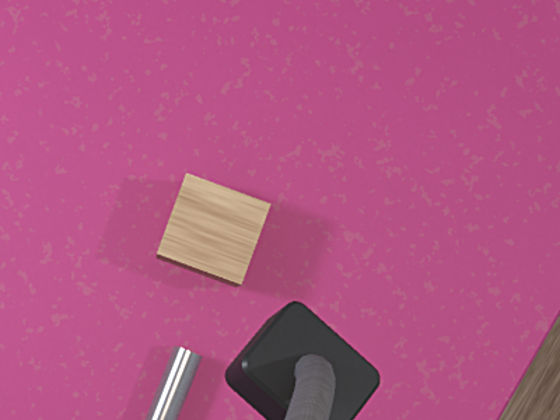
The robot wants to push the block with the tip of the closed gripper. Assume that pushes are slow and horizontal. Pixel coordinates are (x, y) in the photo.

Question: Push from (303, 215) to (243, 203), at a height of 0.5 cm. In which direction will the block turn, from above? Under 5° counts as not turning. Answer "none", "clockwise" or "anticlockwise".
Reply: anticlockwise
